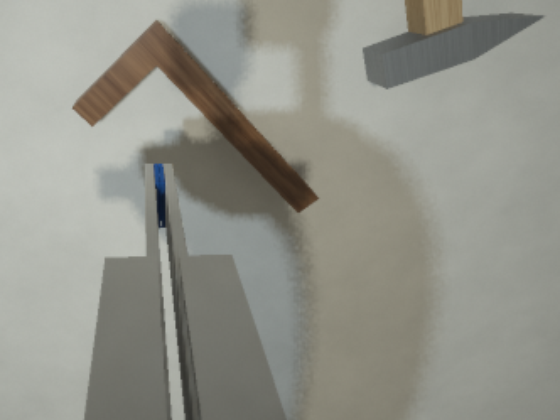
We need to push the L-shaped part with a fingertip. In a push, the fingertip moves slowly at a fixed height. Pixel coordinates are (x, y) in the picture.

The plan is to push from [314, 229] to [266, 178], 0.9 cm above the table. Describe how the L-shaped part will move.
It slides along with almost no turn.
